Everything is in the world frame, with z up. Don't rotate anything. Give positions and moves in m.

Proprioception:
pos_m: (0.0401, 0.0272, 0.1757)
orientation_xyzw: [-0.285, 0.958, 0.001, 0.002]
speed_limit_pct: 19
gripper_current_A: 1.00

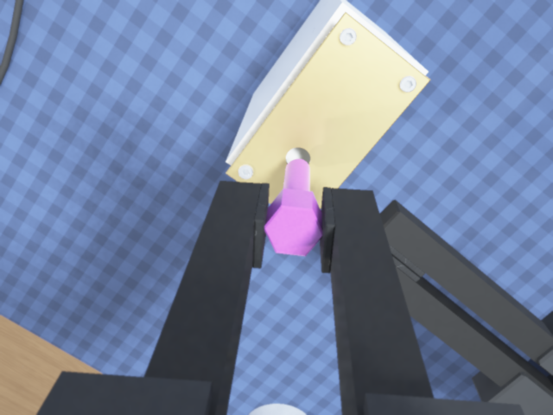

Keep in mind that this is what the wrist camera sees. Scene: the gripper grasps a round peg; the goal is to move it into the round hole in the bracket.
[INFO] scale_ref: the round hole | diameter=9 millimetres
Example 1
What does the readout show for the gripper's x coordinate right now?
0.0401

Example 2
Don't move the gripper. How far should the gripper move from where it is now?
(0.0000, 0.0000, 0.0000)

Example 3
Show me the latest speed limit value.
19%
